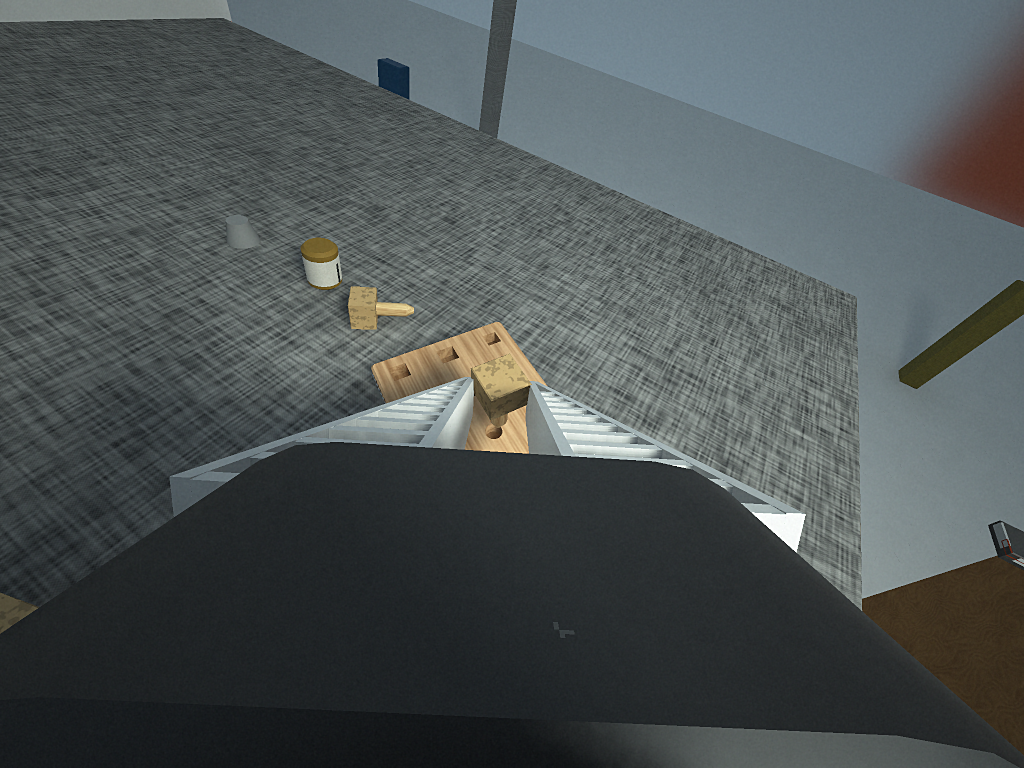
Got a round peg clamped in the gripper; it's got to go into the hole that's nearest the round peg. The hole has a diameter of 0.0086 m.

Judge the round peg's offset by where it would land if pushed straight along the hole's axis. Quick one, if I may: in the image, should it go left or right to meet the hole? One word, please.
left
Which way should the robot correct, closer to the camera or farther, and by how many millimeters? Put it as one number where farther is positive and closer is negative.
+2 mm
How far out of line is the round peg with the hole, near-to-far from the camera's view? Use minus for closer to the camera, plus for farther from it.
-2 mm
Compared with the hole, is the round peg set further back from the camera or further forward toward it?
Further forward
